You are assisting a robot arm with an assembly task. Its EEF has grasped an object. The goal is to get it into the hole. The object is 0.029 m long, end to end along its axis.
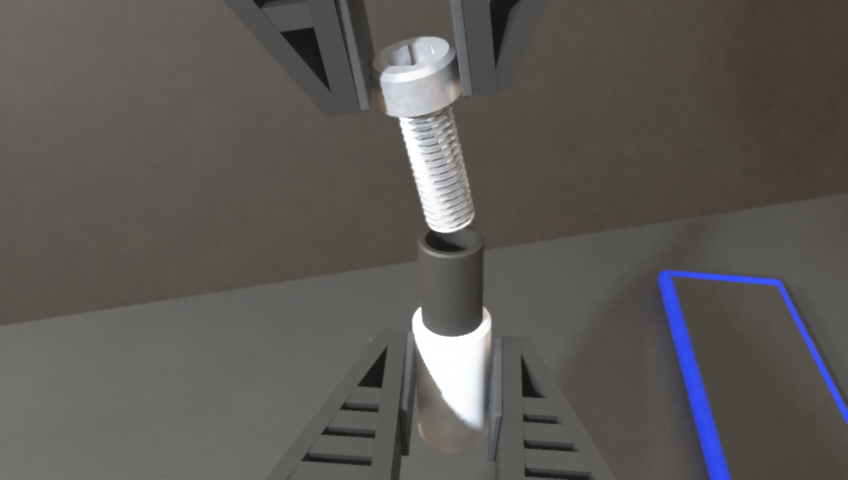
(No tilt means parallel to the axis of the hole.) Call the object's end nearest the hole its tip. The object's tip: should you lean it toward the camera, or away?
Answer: toward

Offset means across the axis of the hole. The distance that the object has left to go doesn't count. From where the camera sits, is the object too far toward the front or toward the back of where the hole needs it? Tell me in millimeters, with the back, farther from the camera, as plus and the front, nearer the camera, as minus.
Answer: -2 mm

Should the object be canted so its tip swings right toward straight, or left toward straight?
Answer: Left

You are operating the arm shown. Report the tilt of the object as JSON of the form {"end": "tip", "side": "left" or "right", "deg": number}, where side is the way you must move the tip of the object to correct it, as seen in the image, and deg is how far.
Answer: {"end": "tip", "side": "left", "deg": 10}

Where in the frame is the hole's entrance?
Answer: [450, 238]

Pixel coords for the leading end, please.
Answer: [451, 218]

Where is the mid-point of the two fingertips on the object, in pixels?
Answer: [416, 76]

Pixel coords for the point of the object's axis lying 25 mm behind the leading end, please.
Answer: [416, 79]

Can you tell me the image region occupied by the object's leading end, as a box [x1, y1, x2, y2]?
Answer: [428, 203, 474, 233]

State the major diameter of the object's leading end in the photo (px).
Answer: 47 px

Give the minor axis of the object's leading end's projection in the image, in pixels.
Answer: 28 px

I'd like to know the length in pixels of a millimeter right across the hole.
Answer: 5.9

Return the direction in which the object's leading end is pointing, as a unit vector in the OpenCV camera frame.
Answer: [0.22, 0.76, 0.61]

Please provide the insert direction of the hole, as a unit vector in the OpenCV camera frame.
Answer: [0.03, 0.85, 0.53]

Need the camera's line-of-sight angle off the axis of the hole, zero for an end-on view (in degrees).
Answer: 58°

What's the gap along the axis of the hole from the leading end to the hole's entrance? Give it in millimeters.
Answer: 5 mm

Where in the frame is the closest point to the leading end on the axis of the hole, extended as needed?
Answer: [450, 211]

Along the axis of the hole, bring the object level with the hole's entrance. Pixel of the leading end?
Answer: [451, 245]

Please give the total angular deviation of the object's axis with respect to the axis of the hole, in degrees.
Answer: 13°
